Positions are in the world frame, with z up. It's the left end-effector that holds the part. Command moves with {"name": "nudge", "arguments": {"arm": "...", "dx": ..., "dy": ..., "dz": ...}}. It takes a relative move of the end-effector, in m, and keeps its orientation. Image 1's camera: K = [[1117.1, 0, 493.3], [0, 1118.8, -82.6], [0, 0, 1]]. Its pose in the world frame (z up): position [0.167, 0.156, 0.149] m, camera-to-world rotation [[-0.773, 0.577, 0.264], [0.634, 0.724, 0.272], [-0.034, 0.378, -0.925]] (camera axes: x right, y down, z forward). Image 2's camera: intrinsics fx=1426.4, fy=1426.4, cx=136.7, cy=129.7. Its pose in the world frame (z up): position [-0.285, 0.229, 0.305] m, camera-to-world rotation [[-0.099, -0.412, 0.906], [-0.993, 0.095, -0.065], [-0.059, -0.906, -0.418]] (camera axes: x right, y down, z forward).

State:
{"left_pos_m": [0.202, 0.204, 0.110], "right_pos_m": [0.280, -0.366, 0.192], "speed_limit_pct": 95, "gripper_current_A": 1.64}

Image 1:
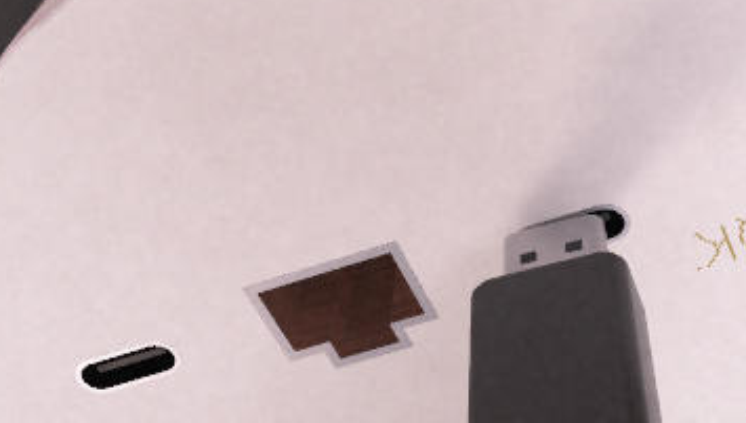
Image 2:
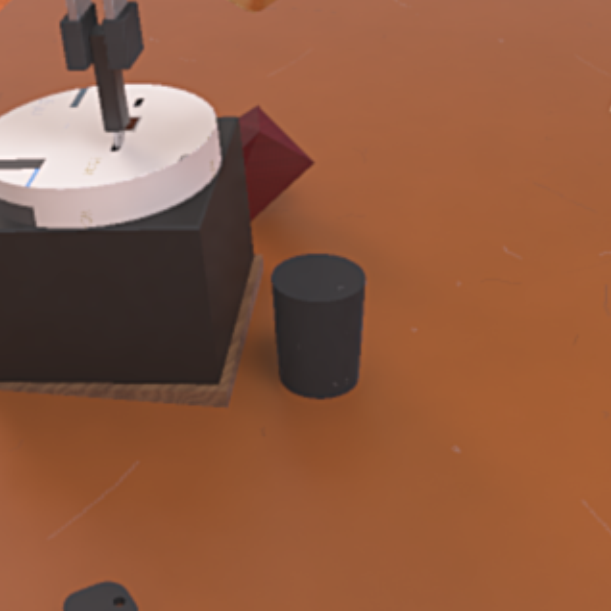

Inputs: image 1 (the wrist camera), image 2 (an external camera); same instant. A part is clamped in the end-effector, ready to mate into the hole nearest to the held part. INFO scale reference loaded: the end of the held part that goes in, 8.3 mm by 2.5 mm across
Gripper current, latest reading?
1.64 A
